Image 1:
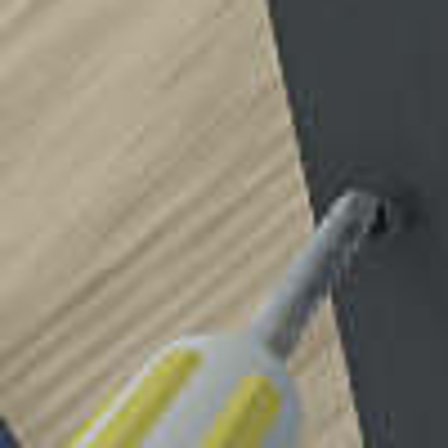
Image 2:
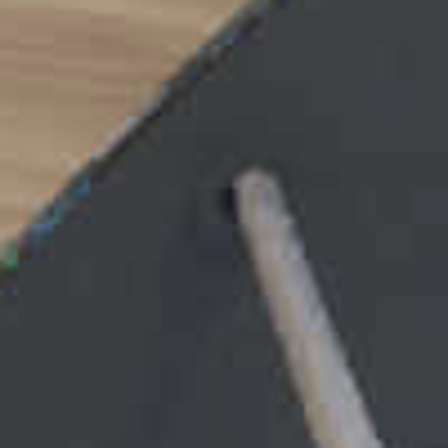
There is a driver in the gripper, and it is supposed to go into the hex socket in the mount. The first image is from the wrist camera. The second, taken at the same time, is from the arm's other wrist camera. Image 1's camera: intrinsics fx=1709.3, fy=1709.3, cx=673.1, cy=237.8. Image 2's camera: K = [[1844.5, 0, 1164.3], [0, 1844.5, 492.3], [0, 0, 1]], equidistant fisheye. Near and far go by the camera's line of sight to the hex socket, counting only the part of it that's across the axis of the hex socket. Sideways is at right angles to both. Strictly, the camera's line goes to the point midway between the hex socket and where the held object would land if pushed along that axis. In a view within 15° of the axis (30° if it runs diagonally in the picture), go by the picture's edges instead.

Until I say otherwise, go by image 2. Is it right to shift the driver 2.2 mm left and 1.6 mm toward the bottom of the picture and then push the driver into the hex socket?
No. Swing the driver's rear end 10 degrees left and 15 degrees toward the top of the picture, pivoting on its leading end. Turn it 9 degrees counterclockwise, as seen from its rear end. Then make that move, and push it straight in.
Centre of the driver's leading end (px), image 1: x=358, y=207
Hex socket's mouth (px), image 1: x=369, y=220
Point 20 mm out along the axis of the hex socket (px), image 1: x=299, y=265
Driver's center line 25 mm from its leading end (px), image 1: x=324, y=257
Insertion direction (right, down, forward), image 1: [0.31, -0.31, 0.90]
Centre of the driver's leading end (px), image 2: x=254, y=189
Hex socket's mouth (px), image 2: x=239, y=200
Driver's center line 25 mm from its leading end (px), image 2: x=286, y=281
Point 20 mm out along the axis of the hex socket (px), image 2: x=228, y=236
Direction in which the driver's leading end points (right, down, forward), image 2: [-0.54, -0.54, 0.64]
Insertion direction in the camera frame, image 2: [-0.40, -0.35, 0.85]
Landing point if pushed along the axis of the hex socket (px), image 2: x=255, y=185
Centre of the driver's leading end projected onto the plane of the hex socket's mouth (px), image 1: x=365, y=203
